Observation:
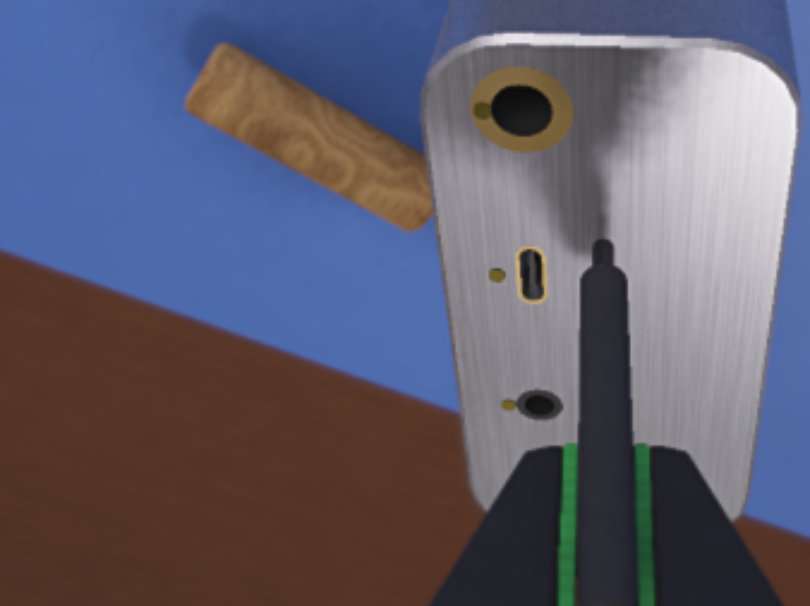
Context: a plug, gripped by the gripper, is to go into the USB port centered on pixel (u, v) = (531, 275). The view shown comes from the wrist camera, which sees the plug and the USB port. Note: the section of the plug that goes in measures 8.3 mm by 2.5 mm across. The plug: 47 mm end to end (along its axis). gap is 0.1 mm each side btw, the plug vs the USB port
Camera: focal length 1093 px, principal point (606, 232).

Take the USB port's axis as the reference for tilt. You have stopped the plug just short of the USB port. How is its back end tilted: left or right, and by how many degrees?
Right, 3°
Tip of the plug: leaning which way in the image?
Left
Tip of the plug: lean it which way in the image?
Right
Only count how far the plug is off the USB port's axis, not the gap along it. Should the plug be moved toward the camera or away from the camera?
away from the camera
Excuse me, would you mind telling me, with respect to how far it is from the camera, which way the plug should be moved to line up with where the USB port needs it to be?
Farther from the camera
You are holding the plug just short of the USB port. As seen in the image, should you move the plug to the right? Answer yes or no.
No
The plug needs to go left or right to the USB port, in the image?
Left
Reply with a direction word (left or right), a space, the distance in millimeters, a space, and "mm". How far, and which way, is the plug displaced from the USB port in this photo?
right 8.2 mm
